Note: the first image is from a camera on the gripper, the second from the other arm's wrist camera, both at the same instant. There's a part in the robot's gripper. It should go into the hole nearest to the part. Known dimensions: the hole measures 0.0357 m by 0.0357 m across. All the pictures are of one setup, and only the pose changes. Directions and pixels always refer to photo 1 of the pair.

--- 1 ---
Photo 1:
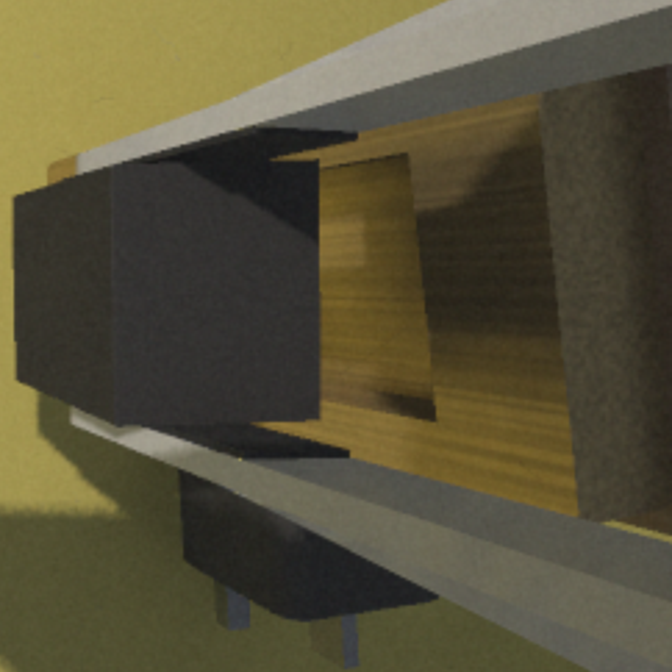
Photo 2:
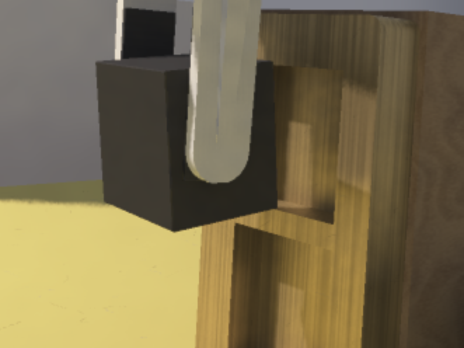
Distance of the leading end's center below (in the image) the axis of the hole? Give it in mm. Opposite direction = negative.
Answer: -1.5
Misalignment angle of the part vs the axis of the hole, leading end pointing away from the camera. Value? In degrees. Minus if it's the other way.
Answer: -6.0
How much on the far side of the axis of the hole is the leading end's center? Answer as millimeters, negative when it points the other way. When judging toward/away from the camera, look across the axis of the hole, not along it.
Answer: -3.4
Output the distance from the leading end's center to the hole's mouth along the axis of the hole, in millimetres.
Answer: 14.6

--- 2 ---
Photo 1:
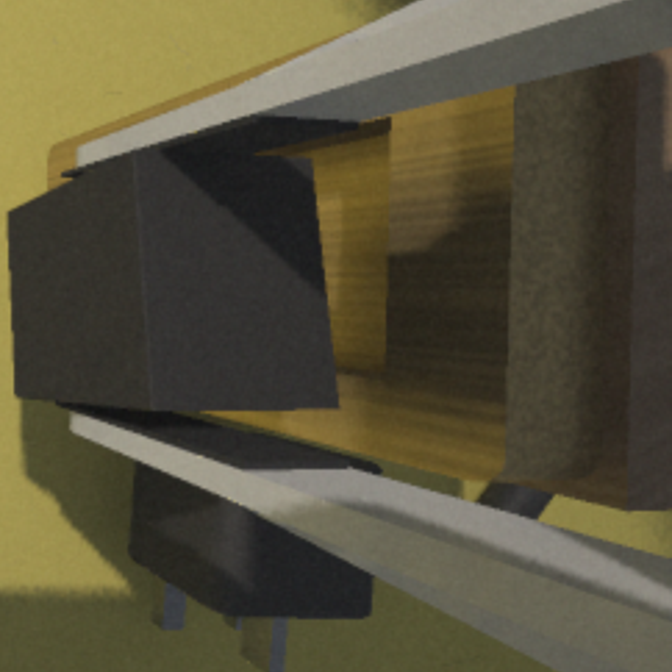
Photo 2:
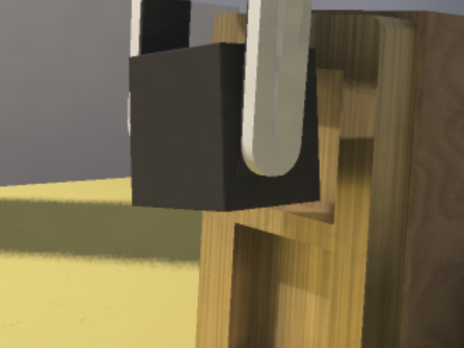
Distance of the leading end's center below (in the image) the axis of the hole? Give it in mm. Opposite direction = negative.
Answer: 6.7
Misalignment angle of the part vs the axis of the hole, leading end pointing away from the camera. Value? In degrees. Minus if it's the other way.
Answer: 0.0
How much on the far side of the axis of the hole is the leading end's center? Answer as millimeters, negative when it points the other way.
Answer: -4.2
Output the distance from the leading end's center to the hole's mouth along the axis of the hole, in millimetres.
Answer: 12.0

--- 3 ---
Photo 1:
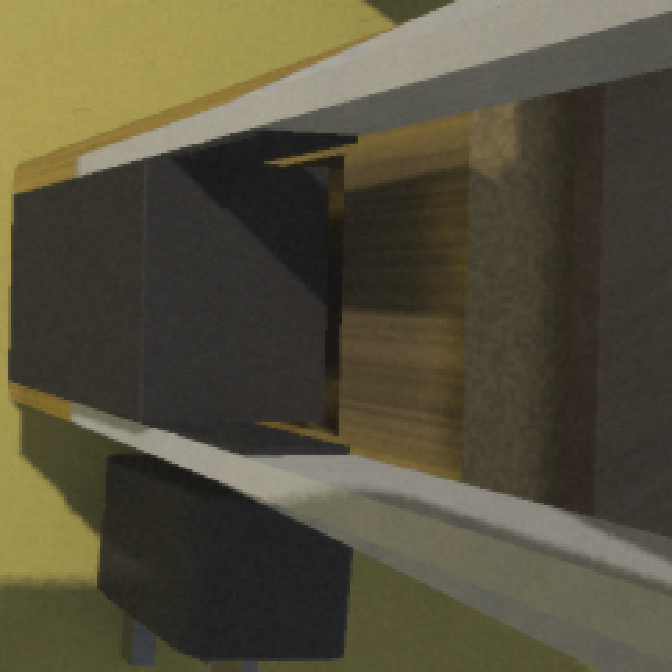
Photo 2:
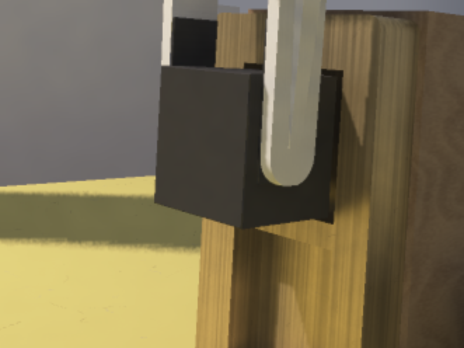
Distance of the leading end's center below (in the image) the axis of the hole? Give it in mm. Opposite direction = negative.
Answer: 0.0
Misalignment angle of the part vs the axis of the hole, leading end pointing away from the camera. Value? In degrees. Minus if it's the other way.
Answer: 0.0
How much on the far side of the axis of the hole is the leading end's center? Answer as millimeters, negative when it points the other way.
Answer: 0.0
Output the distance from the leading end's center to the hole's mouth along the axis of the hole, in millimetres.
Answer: 0.1

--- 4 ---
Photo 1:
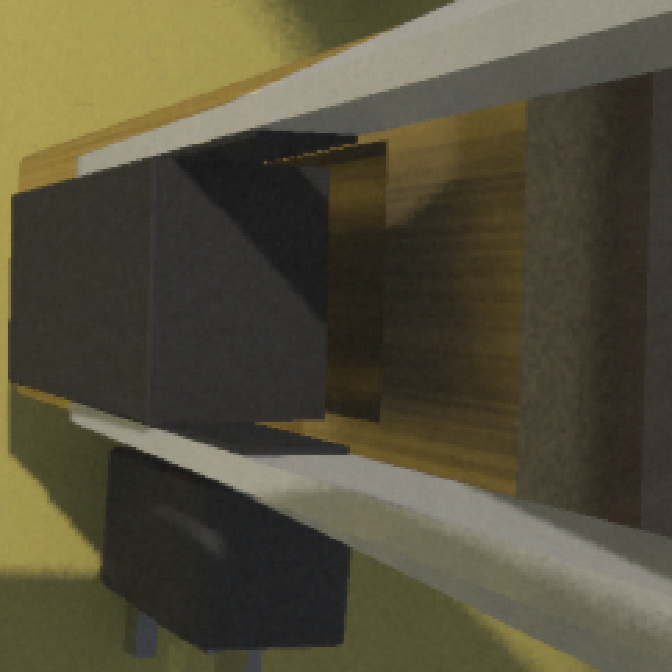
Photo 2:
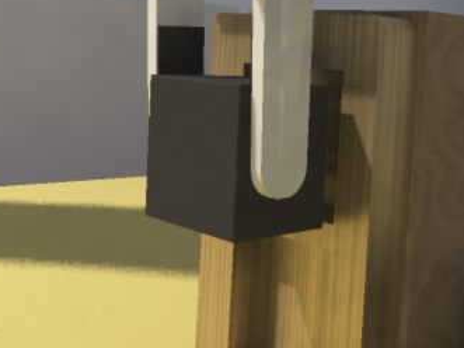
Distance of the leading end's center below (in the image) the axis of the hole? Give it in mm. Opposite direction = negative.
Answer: 1.8
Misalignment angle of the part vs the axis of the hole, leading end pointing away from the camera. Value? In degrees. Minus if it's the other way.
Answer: -0.9
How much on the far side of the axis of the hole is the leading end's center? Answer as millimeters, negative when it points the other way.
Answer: 1.8
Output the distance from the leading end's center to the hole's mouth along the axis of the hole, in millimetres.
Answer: 3.9

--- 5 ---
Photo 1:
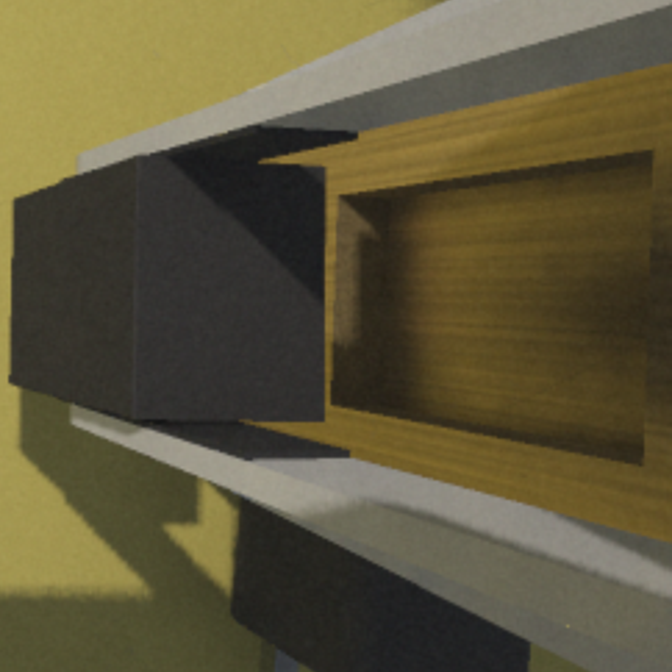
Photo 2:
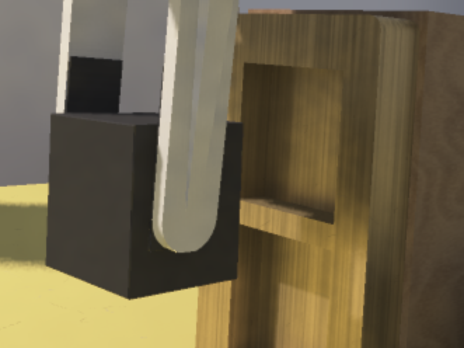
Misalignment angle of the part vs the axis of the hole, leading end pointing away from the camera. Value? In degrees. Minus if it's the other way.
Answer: 0.0
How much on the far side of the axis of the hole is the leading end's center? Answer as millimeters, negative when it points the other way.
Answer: 10.7
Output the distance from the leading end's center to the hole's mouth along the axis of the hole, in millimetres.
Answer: 26.8

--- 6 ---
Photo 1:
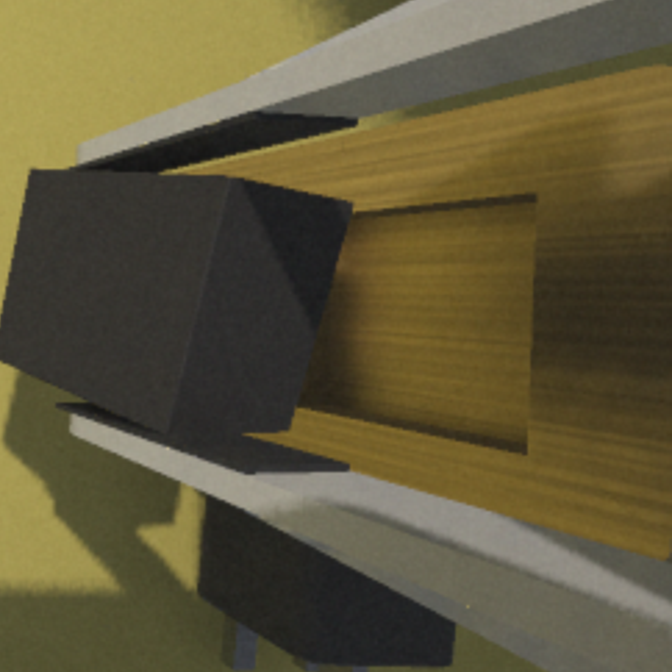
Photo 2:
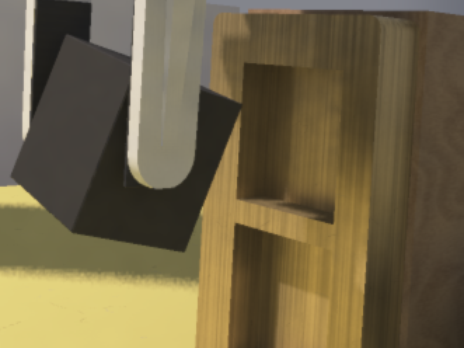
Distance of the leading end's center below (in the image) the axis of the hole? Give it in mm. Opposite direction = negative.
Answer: -2.4
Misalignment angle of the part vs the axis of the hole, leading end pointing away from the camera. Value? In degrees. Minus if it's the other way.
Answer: 15.1
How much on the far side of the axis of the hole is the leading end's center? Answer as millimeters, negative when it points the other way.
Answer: 2.9
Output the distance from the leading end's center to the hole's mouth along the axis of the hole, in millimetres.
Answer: 30.7
